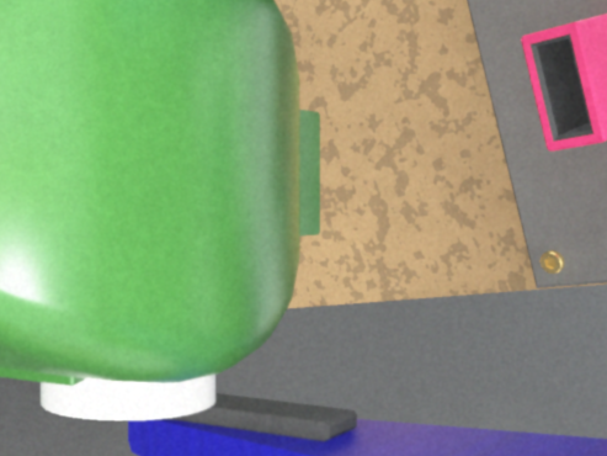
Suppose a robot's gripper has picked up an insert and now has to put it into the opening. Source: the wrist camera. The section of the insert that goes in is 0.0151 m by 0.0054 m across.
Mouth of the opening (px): (561, 88)
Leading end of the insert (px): (301, 173)
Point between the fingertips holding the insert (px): (143, 197)
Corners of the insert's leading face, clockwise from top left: (284, 117), (320, 115), (320, 231), (284, 230)
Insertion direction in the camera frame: [0.67, -0.23, 0.71]
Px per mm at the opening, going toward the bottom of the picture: 6.0
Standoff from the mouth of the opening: 64.6 mm
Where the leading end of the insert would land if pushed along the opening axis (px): (534, 91)
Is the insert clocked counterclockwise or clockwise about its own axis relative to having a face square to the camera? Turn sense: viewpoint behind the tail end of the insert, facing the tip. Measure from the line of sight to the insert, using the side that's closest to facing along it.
Counterclockwise
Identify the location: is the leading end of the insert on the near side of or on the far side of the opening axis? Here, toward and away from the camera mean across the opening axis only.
Far side
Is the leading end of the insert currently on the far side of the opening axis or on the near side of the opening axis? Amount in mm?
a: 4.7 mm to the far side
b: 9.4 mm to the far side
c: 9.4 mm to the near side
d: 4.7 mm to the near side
a
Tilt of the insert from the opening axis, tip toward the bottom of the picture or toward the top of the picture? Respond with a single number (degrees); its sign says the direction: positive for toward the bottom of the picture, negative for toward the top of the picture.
+10
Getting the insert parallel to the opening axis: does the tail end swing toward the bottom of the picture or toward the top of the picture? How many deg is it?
Down, 10 degrees
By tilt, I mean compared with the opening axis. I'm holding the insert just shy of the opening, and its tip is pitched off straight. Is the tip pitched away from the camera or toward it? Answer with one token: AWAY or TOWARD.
AWAY
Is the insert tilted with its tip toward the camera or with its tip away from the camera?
It's tilted 13° with its tip away from the camera.
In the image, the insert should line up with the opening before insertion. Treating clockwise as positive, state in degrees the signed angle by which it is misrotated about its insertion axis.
+9°
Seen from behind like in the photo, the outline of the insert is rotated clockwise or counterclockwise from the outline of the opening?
clockwise
